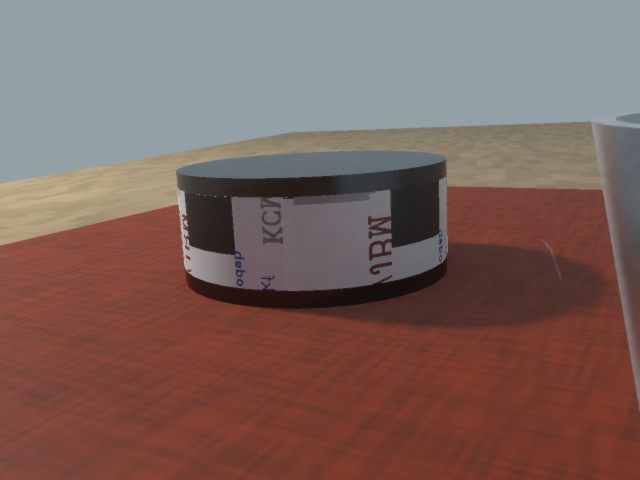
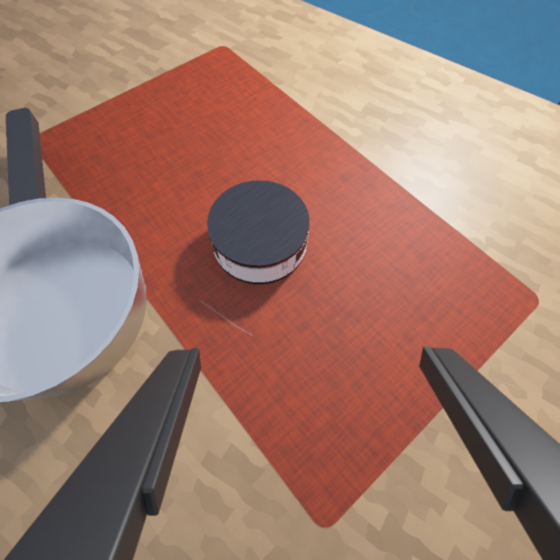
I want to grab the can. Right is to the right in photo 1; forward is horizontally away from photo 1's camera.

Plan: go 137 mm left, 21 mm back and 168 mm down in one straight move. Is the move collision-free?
No
